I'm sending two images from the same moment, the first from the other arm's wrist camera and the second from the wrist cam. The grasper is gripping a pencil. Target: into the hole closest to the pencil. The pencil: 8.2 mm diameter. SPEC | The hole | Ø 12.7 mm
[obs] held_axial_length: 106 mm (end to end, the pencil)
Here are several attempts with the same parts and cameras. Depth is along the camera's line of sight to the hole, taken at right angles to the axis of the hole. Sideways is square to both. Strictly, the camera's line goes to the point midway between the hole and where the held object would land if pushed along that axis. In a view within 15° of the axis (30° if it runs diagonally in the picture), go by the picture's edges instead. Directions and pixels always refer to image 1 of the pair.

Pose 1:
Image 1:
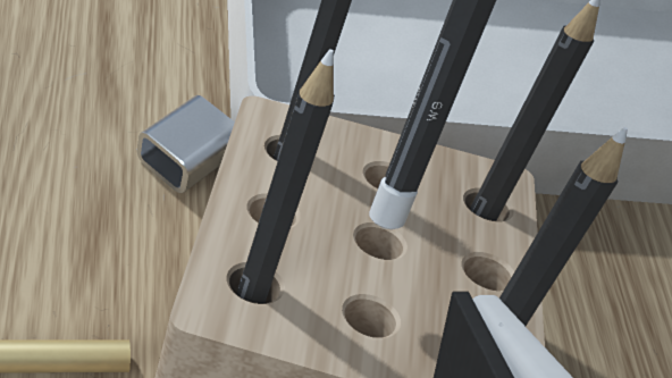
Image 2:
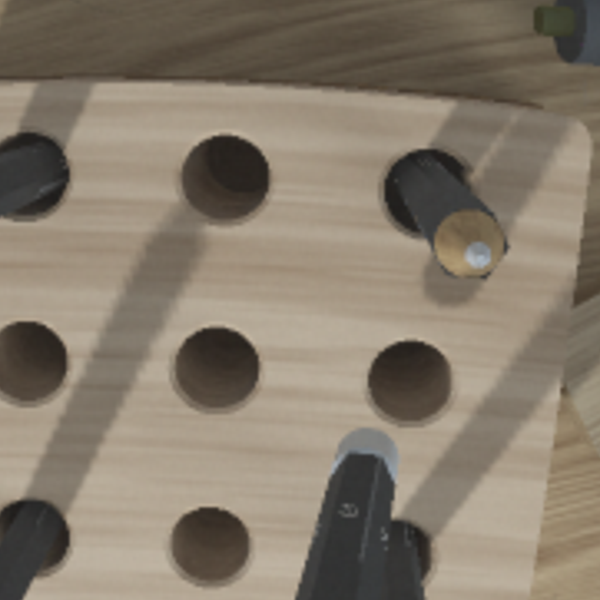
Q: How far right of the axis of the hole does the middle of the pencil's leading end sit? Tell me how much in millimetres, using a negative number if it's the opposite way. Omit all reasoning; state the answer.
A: -5.9
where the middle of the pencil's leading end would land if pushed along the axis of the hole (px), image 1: x=354, y=291
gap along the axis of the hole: 23.1 mm

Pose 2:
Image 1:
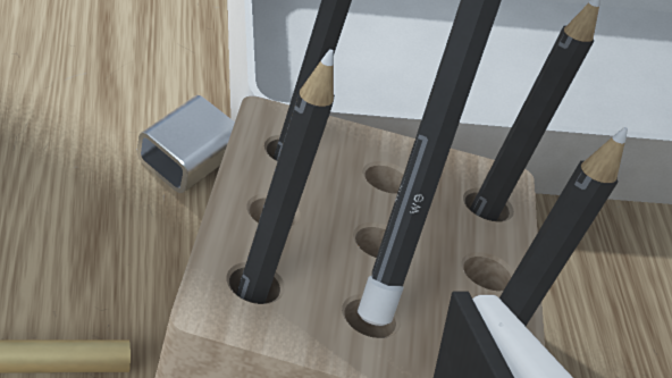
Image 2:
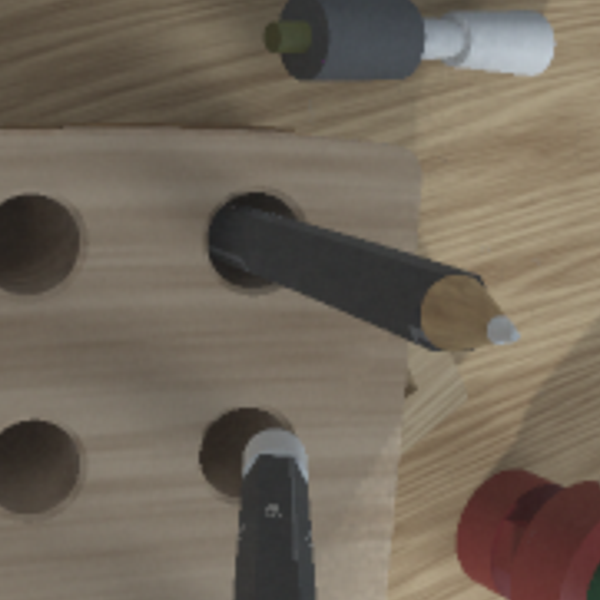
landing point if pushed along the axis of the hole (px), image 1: x=370, y=324
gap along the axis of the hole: 2.0 mm
